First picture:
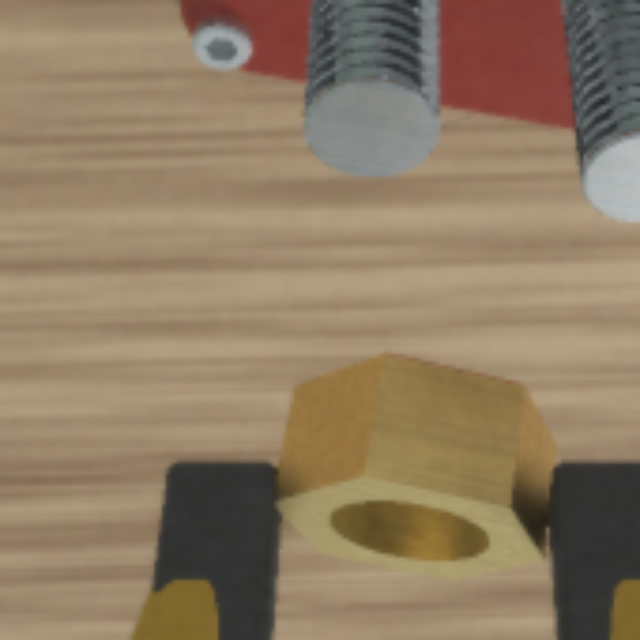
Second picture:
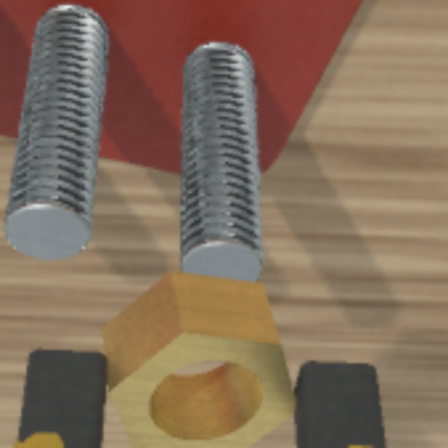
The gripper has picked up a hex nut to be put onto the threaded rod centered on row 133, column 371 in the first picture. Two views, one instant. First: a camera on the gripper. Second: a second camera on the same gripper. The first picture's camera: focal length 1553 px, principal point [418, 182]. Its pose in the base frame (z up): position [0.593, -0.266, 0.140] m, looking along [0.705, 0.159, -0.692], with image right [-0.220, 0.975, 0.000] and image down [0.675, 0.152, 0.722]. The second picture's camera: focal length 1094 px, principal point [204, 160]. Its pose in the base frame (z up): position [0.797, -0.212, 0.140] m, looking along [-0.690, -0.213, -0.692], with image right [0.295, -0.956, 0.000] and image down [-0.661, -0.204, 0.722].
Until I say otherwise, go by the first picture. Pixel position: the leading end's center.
[427, 412]

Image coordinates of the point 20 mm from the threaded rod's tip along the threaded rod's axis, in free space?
[365, 317]

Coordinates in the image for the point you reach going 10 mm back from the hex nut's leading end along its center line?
[409, 529]

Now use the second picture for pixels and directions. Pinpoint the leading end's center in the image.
[192, 336]

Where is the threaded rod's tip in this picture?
[221, 269]

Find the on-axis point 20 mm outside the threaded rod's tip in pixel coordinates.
[223, 395]

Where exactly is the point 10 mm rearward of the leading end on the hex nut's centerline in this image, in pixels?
[206, 400]

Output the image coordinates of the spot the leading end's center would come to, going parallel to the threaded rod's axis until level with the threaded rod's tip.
[193, 209]

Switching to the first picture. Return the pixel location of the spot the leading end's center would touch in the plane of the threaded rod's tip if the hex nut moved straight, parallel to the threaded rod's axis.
[426, 231]

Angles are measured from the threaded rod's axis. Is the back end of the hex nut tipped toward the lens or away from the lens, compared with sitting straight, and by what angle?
Away from the lens, 12°

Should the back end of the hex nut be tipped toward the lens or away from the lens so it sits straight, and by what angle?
Toward the lens, 12°

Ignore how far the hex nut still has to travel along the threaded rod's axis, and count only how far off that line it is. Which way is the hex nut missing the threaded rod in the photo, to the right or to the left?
It's missing it to the right.

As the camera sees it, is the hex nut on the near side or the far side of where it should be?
the far side

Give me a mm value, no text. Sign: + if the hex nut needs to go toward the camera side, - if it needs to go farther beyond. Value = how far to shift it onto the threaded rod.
12.3
